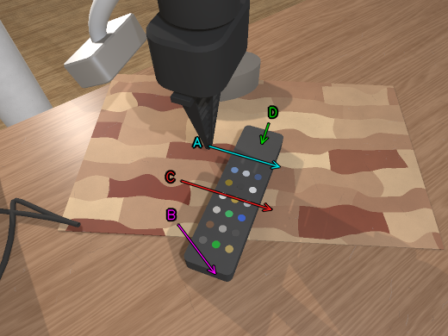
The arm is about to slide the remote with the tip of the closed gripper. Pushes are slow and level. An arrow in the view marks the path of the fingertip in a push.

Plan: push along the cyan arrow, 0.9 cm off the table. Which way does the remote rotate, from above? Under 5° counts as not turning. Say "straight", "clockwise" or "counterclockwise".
clockwise

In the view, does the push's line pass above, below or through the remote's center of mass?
Above it

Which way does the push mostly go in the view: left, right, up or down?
right

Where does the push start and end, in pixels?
From (209, 146) to (279, 166)
